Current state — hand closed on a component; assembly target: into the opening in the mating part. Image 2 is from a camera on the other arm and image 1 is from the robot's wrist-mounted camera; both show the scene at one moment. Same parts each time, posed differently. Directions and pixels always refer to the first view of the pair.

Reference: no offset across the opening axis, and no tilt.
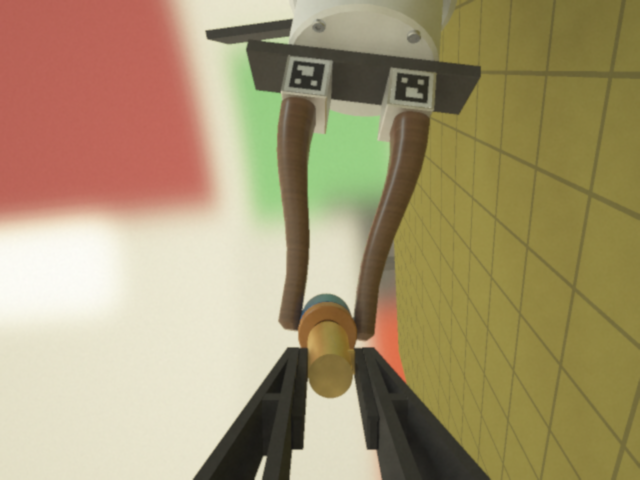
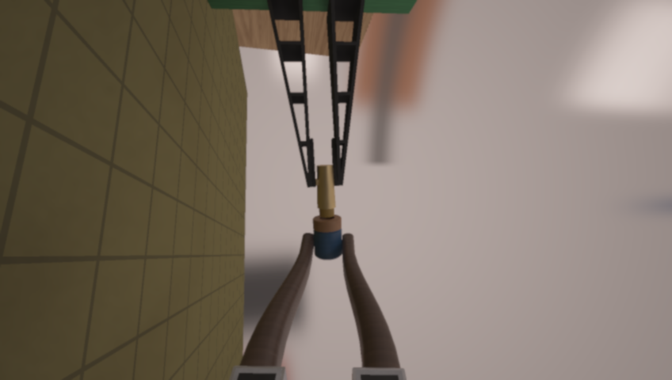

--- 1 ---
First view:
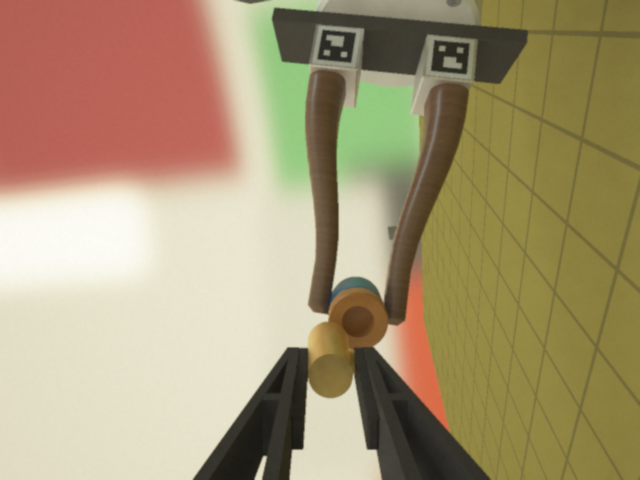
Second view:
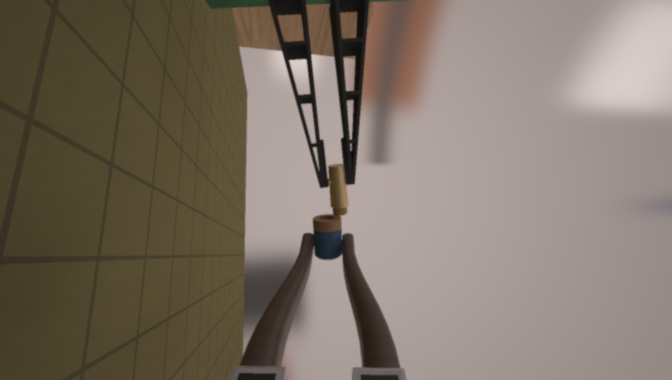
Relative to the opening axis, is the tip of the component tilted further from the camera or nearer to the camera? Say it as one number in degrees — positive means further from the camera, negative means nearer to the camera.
5.0
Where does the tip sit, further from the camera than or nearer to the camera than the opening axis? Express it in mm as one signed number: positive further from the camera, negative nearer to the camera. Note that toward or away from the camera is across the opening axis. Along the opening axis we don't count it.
4
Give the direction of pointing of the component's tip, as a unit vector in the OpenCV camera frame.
[0.00, -0.02, 1.00]

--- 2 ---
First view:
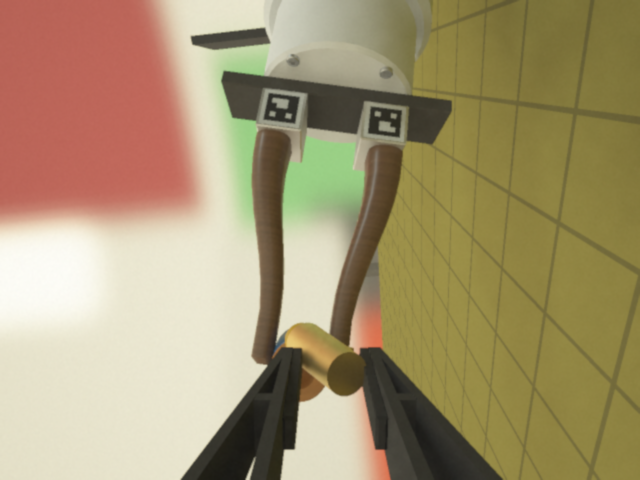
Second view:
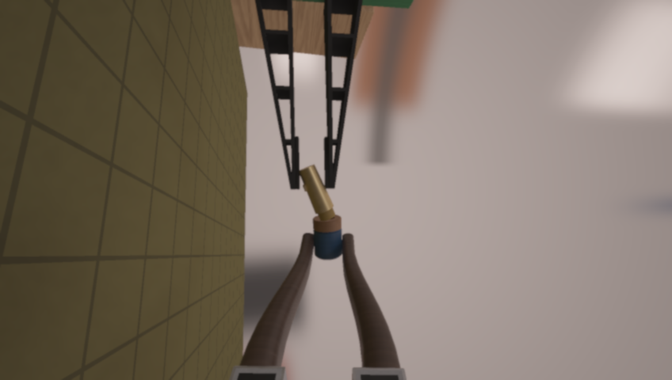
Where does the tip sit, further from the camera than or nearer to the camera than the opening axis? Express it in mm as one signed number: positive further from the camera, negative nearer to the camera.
-11
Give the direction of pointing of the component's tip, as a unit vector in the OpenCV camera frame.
[-0.38, -0.02, 0.92]
